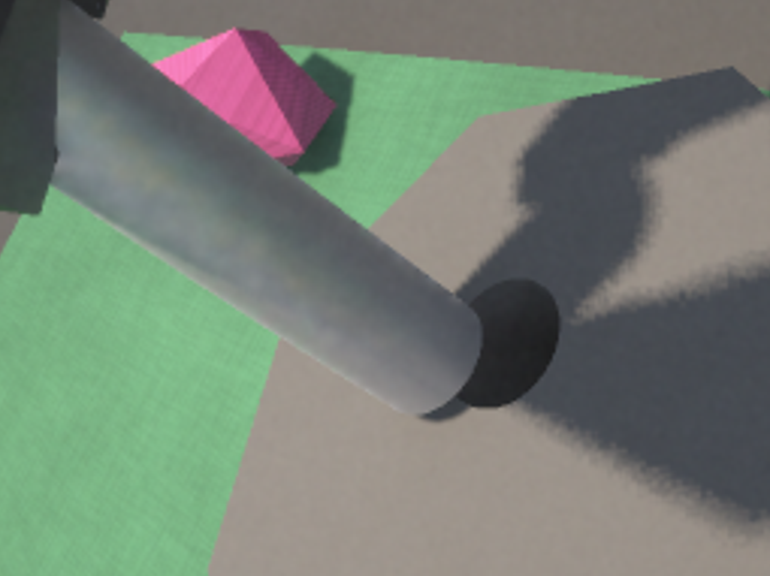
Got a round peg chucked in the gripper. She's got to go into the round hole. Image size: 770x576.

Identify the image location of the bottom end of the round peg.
(430, 357)

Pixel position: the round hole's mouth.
(501, 342)

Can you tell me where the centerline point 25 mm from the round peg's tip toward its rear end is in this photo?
(314, 276)

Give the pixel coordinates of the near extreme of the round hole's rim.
(547, 368)

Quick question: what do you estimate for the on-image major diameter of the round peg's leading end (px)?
127

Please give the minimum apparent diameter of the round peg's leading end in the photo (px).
82

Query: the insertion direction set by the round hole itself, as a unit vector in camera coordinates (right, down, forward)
[0.67, 0.49, 0.55]

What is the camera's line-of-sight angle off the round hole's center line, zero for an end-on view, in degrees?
44.0

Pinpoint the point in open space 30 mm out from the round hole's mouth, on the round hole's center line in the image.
(361, 256)

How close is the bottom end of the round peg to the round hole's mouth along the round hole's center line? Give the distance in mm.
3 mm

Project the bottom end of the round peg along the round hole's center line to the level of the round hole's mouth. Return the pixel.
(445, 365)

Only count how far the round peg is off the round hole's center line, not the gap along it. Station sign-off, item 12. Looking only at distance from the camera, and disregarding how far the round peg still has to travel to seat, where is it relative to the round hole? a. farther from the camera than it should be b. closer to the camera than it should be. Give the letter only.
a

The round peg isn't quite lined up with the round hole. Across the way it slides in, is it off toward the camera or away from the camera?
away

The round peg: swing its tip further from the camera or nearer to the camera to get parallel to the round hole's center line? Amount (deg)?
2.7° further

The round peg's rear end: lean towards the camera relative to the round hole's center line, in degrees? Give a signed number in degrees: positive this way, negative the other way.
-2.7
